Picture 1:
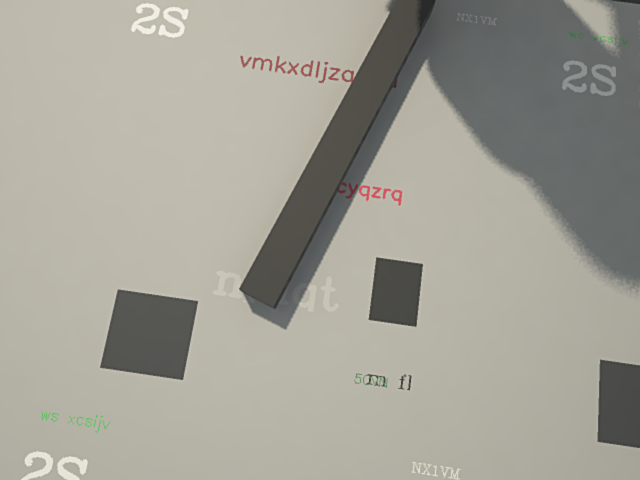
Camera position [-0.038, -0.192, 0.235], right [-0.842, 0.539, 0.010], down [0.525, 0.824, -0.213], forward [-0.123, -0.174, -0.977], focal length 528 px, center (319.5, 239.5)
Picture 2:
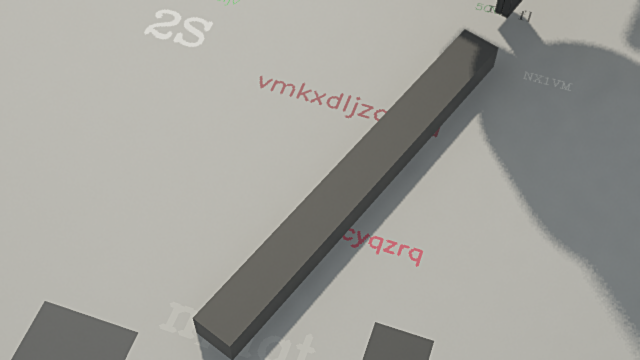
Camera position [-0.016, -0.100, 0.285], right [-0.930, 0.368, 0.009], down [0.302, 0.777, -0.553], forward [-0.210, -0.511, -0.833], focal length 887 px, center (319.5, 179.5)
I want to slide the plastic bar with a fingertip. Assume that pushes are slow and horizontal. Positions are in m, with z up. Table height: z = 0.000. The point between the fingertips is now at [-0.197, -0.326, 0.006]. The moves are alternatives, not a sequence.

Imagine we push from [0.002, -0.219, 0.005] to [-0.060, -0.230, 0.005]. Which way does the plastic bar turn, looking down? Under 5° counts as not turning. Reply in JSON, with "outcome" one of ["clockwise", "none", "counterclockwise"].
{"outcome": "counterclockwise"}

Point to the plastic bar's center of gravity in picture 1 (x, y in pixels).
[343, 139]

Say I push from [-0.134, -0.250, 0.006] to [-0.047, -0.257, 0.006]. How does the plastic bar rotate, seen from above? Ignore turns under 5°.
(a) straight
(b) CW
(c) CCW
b

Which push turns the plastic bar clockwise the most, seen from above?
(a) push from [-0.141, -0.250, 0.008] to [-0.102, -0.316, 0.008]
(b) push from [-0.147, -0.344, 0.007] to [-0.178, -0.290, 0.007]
(b)

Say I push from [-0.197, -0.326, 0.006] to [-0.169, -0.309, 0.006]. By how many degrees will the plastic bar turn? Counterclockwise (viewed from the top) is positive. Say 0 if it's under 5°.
0

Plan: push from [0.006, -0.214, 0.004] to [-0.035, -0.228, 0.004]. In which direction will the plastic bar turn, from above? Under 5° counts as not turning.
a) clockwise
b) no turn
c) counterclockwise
b

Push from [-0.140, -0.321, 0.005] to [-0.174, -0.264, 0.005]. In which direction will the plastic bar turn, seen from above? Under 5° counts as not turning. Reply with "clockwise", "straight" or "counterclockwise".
clockwise

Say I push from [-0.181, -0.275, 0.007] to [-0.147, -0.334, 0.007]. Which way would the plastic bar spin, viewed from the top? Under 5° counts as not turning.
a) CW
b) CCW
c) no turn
b

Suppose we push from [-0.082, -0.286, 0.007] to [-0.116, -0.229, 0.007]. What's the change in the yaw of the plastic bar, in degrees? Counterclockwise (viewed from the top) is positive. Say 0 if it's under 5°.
28
